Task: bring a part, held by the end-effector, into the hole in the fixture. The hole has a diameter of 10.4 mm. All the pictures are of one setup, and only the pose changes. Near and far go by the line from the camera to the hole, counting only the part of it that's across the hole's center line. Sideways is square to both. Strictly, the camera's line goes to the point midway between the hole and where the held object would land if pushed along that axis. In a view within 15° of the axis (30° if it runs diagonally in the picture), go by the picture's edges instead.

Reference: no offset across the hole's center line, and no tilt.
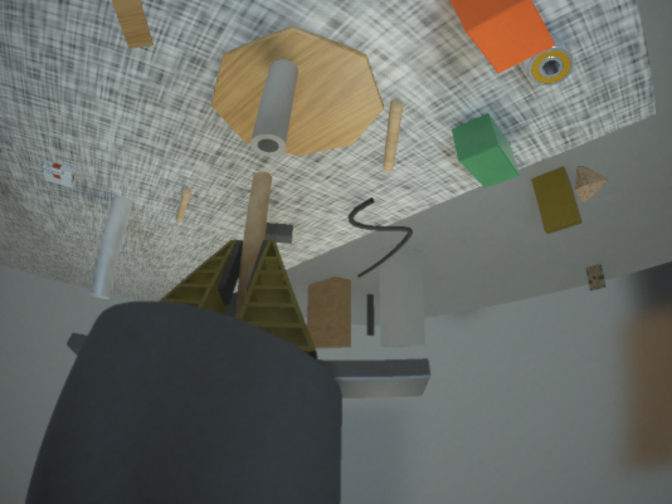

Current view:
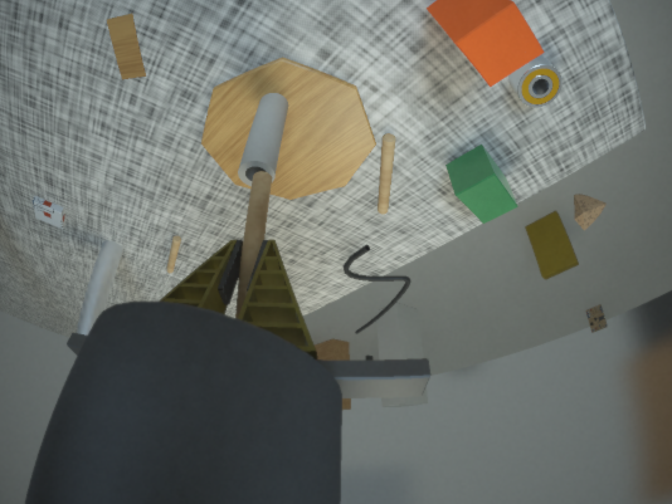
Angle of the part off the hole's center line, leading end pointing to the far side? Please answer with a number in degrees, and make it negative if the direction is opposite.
-11
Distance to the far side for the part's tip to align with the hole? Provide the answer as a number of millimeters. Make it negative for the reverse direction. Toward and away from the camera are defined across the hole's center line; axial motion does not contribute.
1.6
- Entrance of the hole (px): [256, 174]

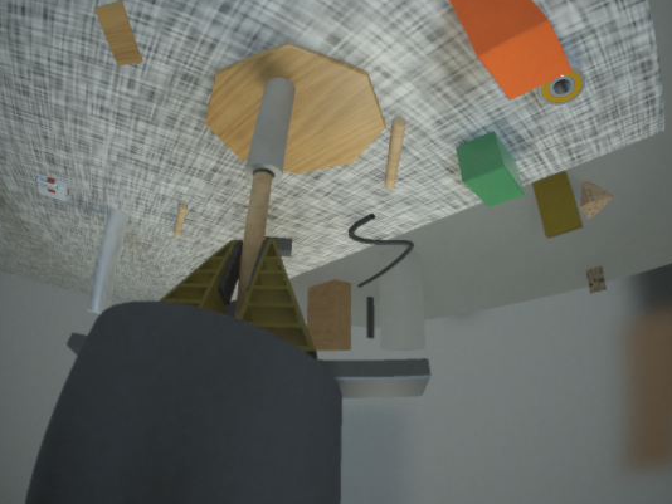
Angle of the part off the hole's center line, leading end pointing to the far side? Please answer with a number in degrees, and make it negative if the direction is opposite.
0
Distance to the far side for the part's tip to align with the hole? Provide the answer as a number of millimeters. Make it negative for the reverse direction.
-0.1
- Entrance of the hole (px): [263, 174]

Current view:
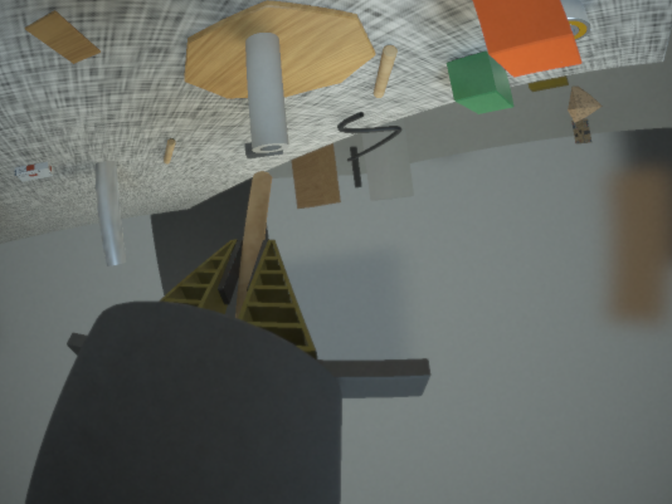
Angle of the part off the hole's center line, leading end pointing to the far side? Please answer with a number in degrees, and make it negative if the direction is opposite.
25
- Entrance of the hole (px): [270, 148]

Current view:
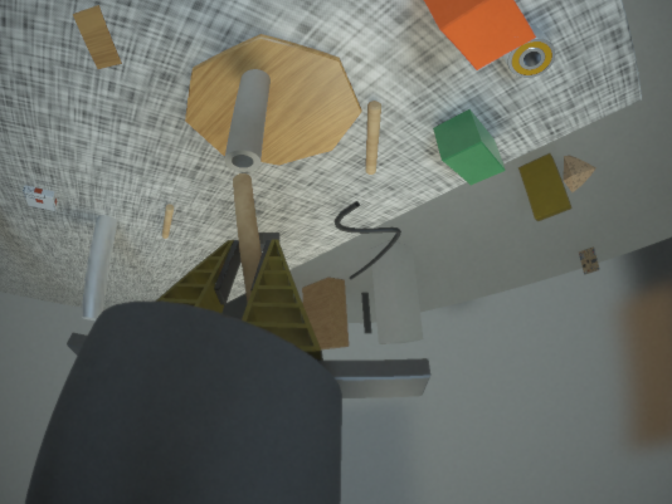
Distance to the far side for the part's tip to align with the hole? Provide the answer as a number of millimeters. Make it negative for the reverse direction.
-1.5
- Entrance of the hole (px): [242, 161]

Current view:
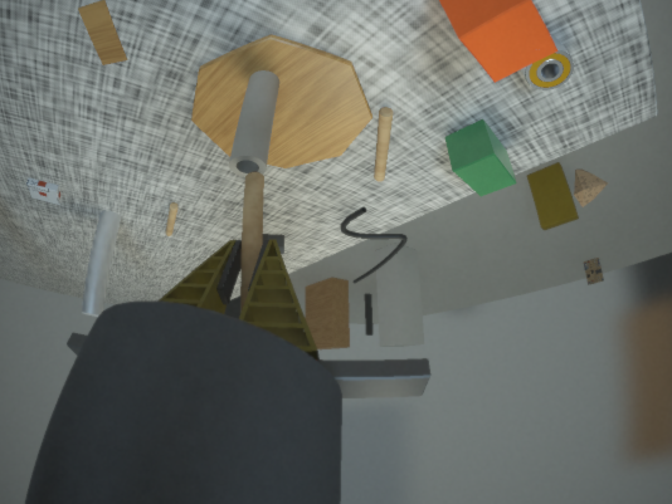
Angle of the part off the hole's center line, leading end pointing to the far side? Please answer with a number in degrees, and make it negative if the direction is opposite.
1
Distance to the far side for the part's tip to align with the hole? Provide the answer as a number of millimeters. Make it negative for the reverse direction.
-2.9
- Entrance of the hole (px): [247, 167]

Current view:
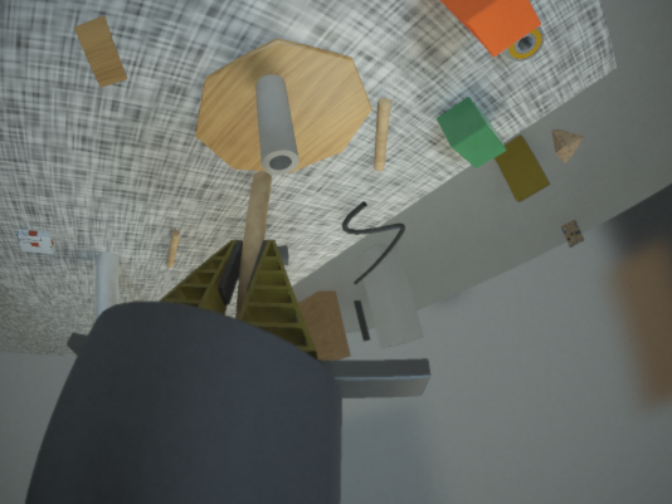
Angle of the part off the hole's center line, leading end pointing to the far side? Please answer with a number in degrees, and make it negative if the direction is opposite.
-3
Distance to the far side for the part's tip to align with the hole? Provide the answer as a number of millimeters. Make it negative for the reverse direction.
-1.8
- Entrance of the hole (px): [280, 162]

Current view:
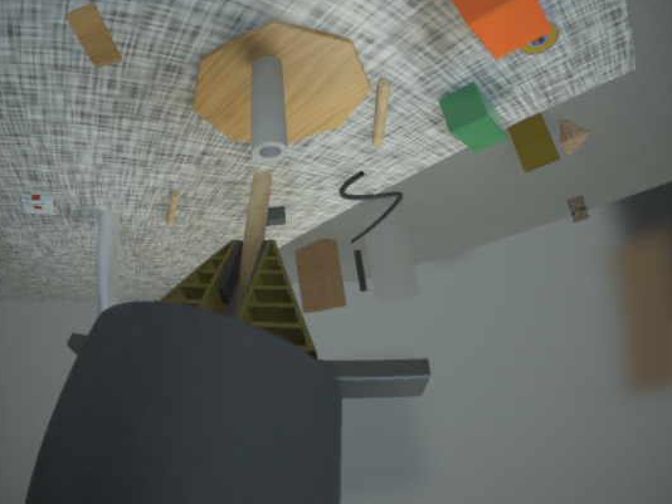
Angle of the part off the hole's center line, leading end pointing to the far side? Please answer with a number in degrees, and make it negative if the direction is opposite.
6
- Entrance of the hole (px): [270, 152]
